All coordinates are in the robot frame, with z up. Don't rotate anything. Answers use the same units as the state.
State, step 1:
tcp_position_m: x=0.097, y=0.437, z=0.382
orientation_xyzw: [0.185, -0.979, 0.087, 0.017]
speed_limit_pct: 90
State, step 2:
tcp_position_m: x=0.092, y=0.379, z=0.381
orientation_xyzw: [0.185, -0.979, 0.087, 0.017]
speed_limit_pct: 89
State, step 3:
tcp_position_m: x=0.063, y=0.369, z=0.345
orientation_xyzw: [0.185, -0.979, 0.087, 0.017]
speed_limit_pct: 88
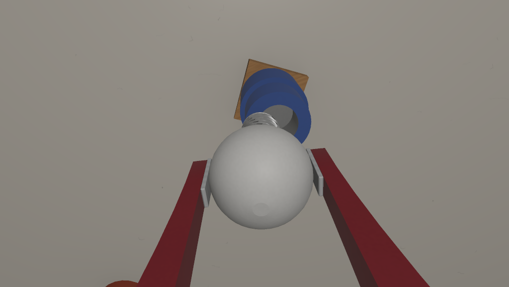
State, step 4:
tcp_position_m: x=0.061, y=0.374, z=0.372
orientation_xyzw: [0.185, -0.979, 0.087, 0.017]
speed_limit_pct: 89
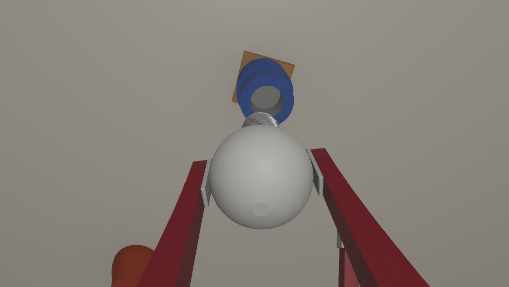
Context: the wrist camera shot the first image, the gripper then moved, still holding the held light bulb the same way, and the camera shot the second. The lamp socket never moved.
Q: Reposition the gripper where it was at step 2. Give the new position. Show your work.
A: Now at x=0.061, y=0.374, z=0.372
Move by x=0.031, y=0.005, z=0.009
x: 0.061 + 0.031 = 0.092
y: 0.374 + 0.005 = 0.379
z: 0.372 + 0.009 = 0.381
=> x=0.092, y=0.379, z=0.381
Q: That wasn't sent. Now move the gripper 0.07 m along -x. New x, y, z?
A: x=-0.009, y=0.374, z=0.372
